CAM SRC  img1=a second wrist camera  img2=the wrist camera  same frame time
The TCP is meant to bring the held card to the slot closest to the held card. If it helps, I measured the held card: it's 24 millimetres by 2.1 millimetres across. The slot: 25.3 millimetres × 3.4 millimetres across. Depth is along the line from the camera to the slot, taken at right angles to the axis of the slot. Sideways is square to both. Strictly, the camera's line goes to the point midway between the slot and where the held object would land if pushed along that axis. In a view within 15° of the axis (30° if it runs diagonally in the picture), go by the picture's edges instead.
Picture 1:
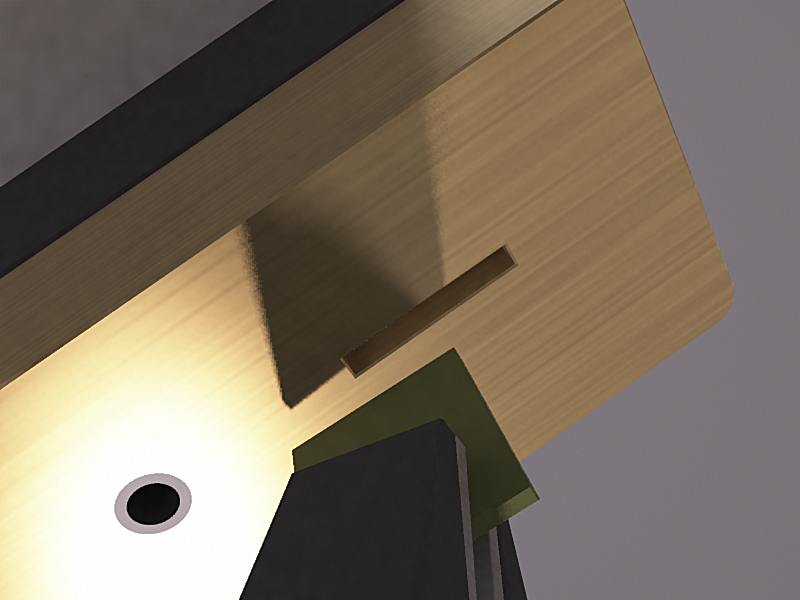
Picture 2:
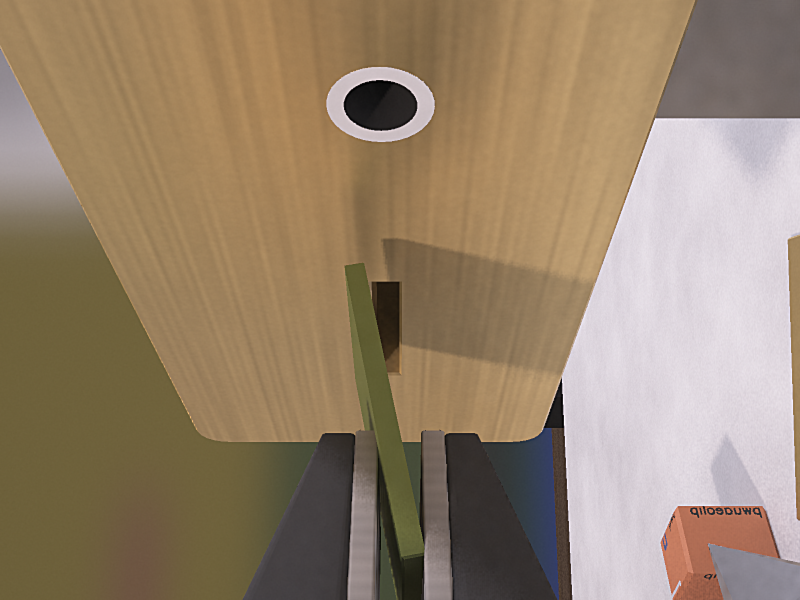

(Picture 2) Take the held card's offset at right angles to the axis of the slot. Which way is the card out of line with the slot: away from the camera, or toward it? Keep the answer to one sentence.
It is out of line toward the camera.
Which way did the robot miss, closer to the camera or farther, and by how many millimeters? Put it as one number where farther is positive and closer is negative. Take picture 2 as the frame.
-12.1 mm
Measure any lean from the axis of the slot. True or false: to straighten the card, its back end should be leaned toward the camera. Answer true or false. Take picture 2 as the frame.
false
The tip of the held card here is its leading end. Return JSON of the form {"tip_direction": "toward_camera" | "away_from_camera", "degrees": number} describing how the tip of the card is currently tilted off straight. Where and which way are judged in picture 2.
{"tip_direction": "away_from_camera", "degrees": 5}
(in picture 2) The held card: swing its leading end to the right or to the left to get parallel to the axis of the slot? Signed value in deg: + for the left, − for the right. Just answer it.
-11
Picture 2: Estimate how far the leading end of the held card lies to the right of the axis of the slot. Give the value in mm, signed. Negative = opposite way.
-3.4
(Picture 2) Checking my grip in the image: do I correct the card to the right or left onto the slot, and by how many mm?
Right, 3.4 mm
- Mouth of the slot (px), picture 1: (430, 311)
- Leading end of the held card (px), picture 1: (376, 404)
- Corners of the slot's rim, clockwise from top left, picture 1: (342, 359), (505, 245), (516, 264), (356, 376)
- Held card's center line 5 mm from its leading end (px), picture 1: (382, 423)
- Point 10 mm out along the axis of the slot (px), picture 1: (459, 349)
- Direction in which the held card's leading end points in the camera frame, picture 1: [-0.16, -0.34, 0.92]
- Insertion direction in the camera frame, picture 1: [-0.32, -0.44, 0.84]
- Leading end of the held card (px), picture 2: (359, 325)
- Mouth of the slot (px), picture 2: (386, 332)
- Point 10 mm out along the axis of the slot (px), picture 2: (386, 403)
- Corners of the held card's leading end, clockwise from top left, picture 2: (344, 264), (363, 261), (371, 375), (355, 378)
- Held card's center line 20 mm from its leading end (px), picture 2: (390, 484)
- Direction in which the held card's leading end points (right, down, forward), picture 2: [-0.19, -0.81, 0.56]
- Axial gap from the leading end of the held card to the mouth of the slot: 5.6 mm
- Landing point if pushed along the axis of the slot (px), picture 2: (360, 284)
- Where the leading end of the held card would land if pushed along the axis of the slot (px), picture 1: (363, 381)
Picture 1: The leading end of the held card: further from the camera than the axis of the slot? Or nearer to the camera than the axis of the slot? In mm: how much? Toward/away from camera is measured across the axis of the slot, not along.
Further, 3.3 mm
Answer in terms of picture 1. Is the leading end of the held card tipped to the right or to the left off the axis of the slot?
Right
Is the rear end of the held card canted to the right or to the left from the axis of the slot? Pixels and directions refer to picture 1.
Left
